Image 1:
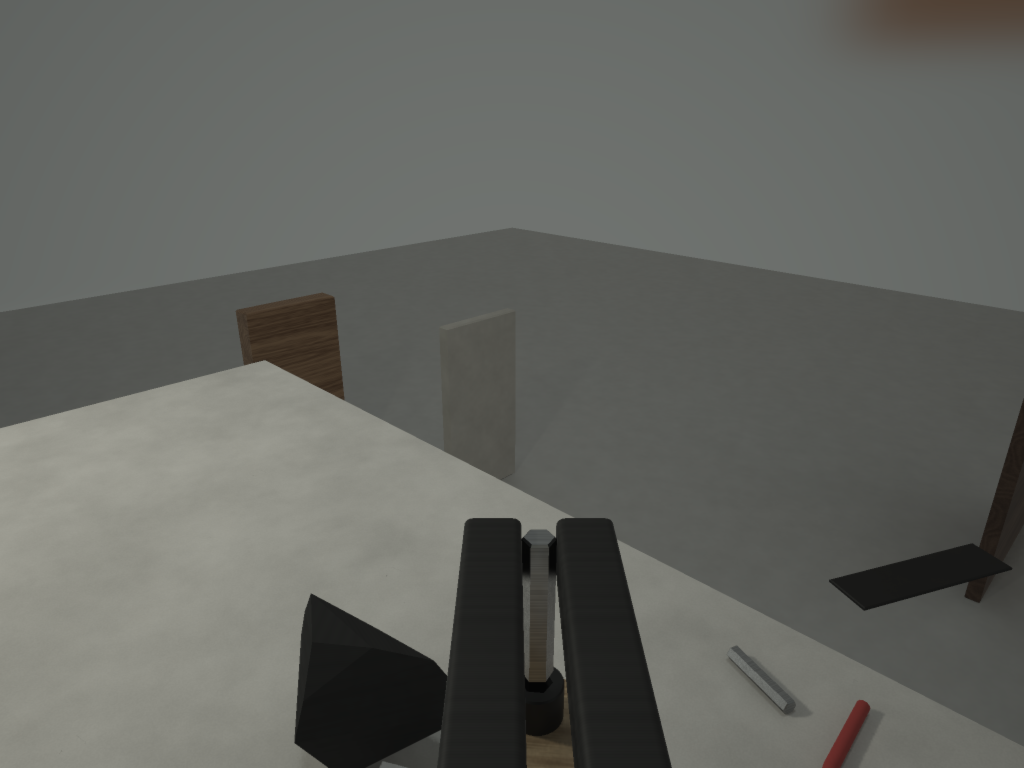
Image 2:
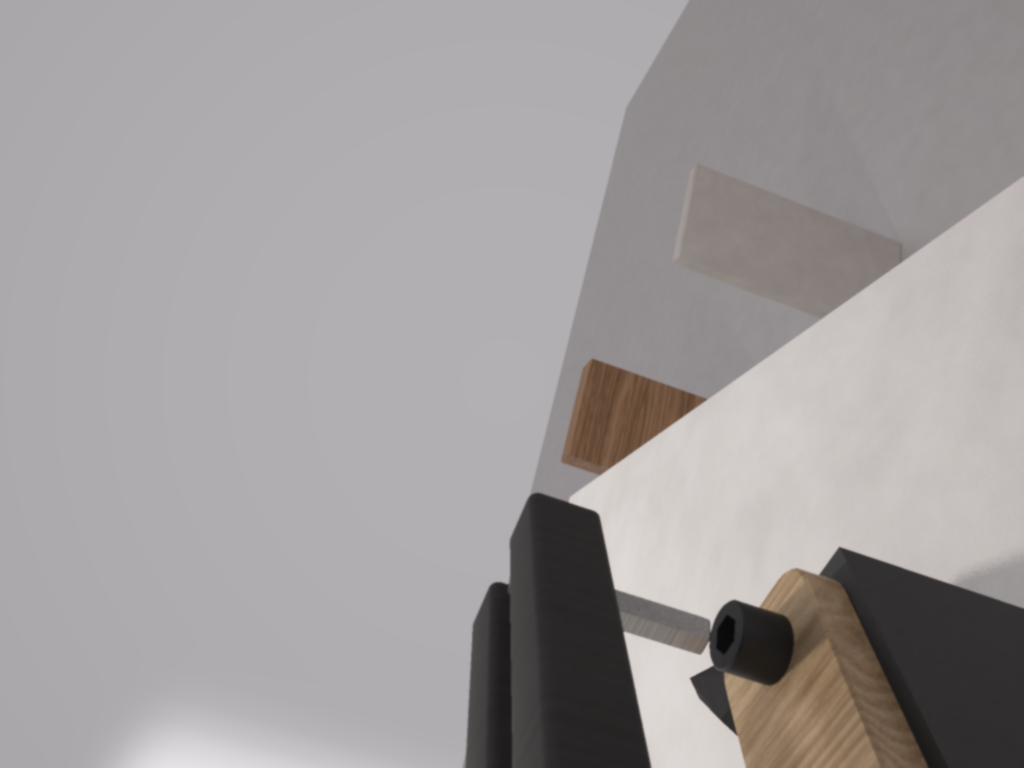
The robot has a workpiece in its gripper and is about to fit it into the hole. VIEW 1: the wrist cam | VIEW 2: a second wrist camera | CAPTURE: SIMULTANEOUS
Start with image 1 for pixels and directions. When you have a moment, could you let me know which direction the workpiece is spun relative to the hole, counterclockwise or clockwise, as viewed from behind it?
Counterclockwise
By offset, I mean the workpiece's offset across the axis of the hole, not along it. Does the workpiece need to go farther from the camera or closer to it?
Farther from the camera, by 2.7 mm.
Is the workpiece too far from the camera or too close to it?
Too close to the camera, by 2.7 mm.
